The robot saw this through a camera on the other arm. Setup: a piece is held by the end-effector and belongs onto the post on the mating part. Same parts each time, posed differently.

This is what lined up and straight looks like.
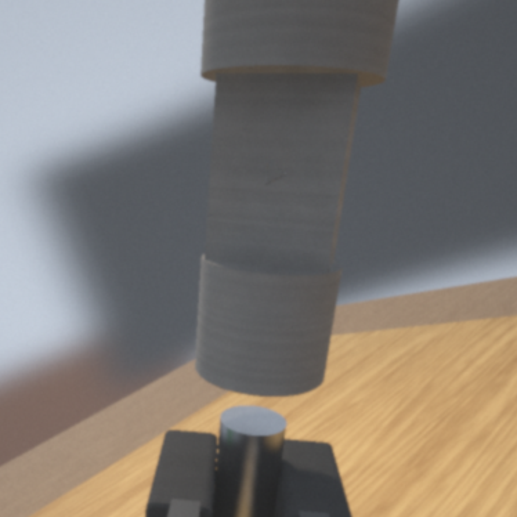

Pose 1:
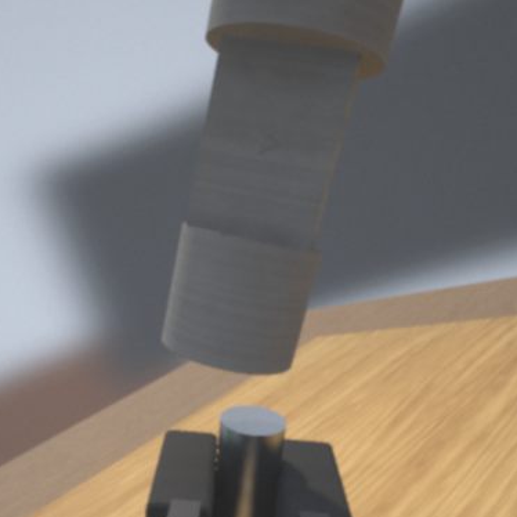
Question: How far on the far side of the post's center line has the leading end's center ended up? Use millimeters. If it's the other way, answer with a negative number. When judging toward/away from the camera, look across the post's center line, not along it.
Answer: -2.1
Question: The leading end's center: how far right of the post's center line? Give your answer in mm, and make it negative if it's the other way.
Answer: -5.7
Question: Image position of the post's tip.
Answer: [253, 419]

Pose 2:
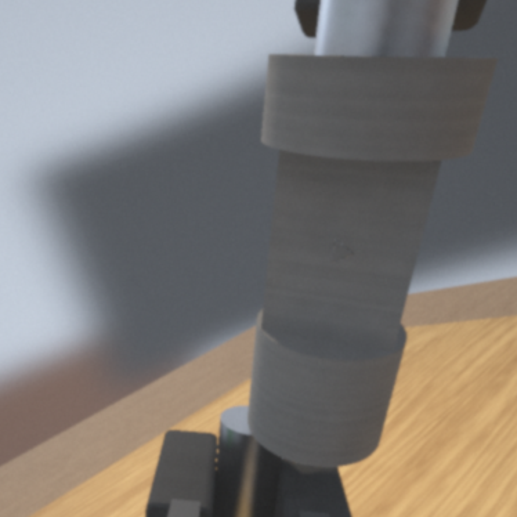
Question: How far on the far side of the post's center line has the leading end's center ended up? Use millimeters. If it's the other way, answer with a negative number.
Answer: -2.7
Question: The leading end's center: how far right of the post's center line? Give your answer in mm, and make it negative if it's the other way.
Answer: 10.0
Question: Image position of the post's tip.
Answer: [253, 419]

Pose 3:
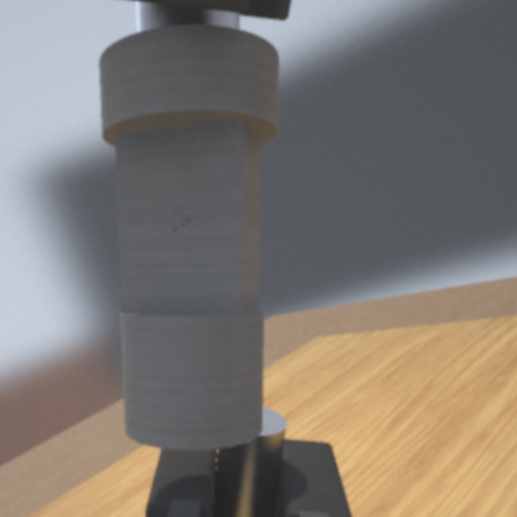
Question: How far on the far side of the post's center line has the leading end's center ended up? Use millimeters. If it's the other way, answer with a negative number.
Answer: -10.5
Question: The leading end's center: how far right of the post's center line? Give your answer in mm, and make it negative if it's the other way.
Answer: -9.8
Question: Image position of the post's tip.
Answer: [253, 419]

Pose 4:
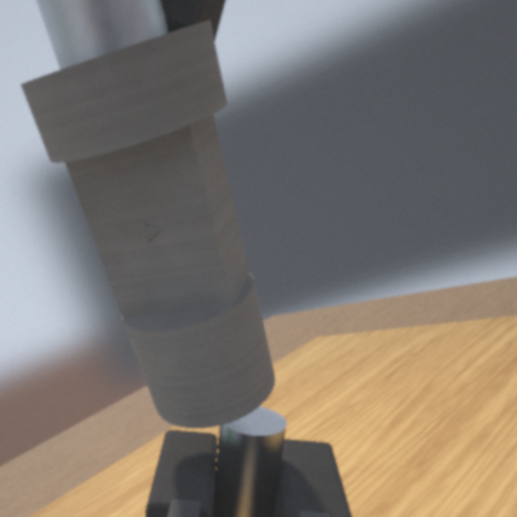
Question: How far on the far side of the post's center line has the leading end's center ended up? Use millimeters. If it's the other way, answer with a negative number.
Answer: 1.1
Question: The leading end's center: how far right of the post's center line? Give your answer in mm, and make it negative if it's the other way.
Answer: -7.3
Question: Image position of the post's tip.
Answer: [253, 419]

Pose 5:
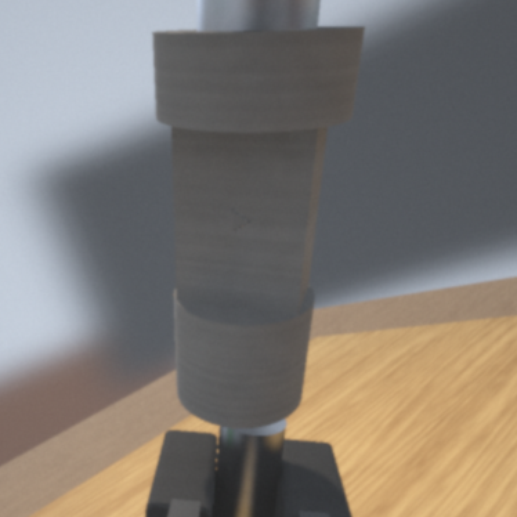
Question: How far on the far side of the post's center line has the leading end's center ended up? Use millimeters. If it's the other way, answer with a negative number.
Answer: 0.7
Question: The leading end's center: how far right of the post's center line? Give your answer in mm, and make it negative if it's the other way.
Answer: -3.0
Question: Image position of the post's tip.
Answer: [253, 419]

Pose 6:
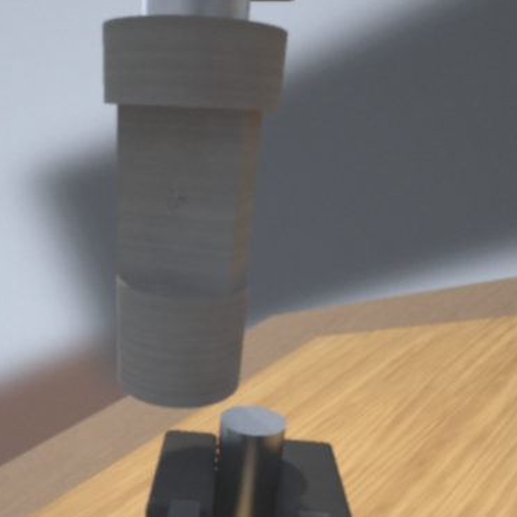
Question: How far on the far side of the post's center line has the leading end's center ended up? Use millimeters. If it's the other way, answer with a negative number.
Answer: 2.9
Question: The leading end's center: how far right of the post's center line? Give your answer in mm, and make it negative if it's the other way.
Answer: -13.9
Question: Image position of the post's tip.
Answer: [253, 419]

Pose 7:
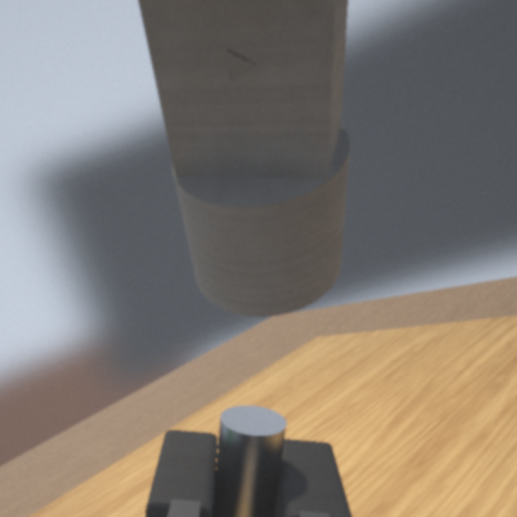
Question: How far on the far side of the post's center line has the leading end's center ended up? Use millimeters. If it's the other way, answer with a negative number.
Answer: -3.3
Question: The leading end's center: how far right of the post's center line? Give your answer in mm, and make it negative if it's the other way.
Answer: -0.6
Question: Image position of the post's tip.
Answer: [253, 419]
